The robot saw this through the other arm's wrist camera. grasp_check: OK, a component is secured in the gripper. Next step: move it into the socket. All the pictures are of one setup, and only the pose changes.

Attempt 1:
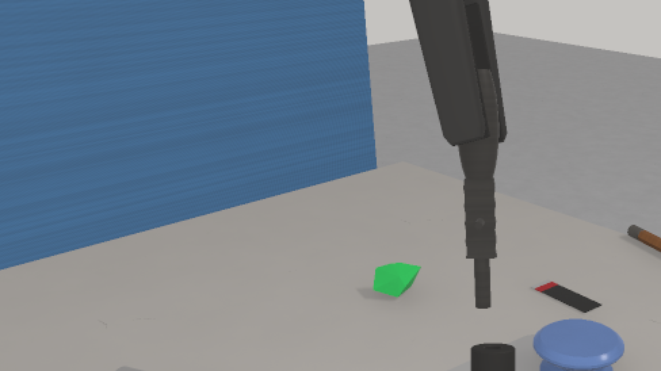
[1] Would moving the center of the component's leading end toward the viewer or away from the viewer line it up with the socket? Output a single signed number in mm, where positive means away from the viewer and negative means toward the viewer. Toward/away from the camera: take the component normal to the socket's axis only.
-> -0.7

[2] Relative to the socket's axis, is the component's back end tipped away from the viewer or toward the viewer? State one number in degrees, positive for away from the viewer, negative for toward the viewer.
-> -4

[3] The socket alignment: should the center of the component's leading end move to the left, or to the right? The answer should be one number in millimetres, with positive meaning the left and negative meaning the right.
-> -2.5

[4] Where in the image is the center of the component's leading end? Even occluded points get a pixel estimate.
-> (483, 307)

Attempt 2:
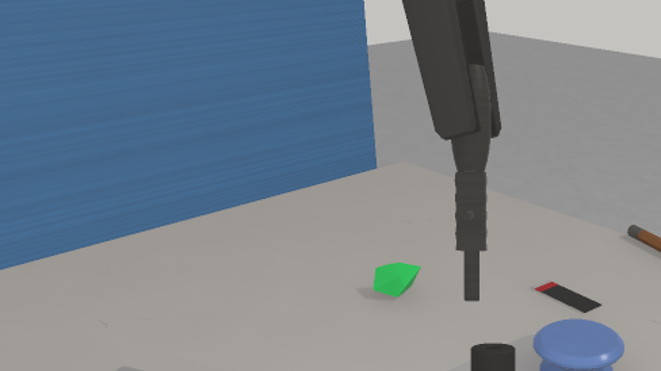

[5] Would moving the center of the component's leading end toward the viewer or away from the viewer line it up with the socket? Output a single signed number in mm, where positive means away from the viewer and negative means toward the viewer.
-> -2.4

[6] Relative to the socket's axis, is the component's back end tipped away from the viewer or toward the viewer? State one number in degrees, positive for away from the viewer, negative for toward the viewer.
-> 0

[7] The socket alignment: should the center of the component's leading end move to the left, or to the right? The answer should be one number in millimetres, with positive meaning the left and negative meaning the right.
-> -5.4

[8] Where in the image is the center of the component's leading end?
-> (471, 300)

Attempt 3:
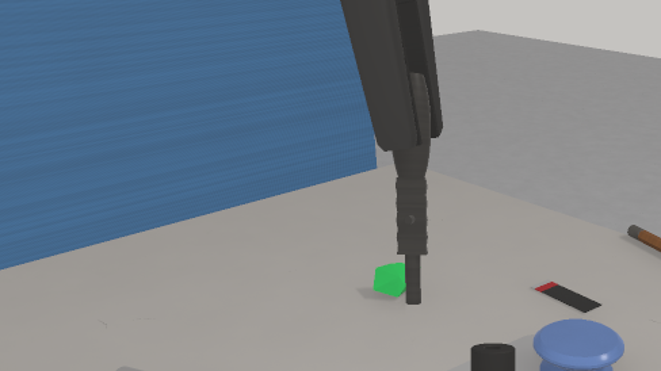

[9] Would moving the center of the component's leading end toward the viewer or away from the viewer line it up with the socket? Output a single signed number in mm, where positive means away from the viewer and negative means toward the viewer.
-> -6.4

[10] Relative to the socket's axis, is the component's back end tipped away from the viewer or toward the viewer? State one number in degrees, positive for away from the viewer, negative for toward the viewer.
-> +1

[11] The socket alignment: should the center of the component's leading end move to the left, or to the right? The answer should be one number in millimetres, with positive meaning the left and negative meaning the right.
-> -20.7

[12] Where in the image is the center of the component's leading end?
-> (413, 303)

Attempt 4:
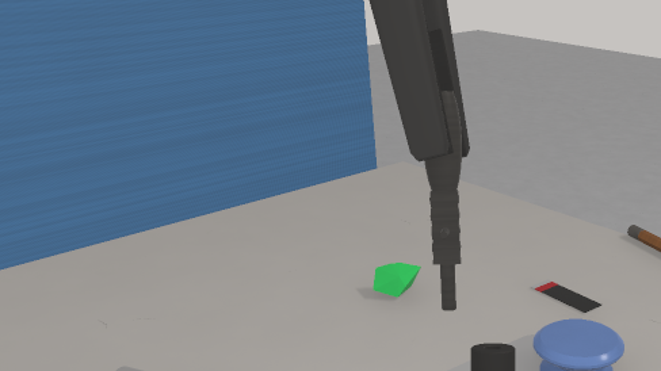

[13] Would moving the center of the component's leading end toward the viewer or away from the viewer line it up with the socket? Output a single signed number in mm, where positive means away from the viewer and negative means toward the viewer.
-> -15.8

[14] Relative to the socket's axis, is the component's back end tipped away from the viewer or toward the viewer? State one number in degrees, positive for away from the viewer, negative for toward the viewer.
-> -4

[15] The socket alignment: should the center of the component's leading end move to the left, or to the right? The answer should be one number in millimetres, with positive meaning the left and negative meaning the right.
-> -11.7

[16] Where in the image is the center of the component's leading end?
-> (449, 309)

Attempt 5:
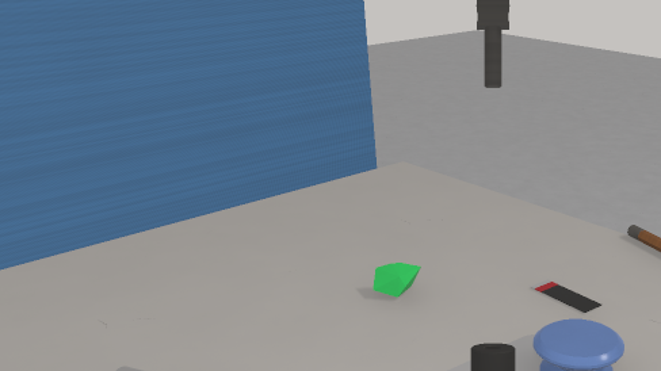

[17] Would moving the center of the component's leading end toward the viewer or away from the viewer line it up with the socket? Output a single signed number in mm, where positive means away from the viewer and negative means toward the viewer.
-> 0.0

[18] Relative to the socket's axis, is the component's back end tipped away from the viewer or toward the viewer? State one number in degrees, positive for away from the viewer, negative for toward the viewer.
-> 0

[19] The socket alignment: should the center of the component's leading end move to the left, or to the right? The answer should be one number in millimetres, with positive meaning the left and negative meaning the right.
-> 0.0

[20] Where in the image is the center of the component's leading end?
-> (493, 87)

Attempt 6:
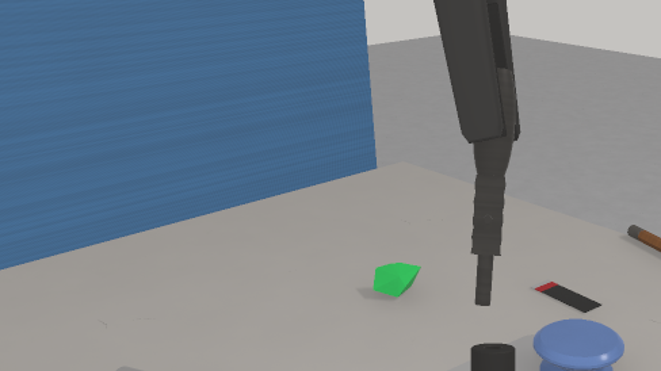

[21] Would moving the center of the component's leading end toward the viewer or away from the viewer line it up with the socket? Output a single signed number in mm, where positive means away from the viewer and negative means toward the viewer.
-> -0.7

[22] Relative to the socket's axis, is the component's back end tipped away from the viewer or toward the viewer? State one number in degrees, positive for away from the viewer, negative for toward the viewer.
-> 0

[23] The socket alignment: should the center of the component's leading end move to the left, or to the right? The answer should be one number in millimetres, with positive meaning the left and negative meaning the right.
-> -2.7

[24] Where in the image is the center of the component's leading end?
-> (482, 304)

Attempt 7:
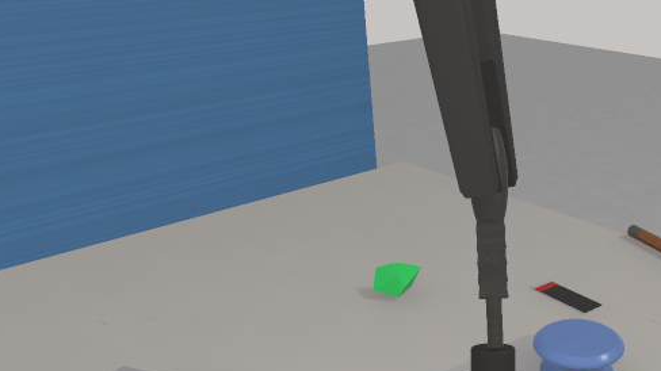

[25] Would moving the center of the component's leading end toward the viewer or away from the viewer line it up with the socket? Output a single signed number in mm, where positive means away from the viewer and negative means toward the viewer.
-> +3.3

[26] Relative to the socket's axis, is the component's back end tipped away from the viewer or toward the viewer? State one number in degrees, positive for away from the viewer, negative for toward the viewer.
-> +18

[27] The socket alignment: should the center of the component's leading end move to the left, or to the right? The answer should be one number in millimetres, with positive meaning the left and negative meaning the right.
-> +0.7

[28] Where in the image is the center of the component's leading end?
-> (495, 347)

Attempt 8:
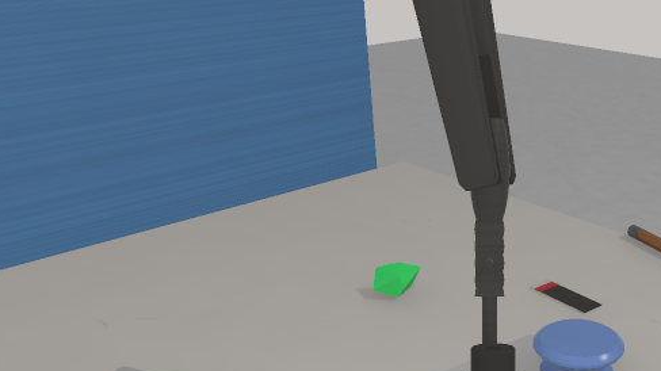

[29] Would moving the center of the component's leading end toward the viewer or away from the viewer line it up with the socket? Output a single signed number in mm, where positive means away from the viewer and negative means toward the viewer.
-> -4.0

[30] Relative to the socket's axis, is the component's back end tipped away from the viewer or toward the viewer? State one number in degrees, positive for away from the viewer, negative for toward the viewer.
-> 0

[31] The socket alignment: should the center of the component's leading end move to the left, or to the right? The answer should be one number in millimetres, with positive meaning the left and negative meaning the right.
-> -0.9

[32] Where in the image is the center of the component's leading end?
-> (489, 343)
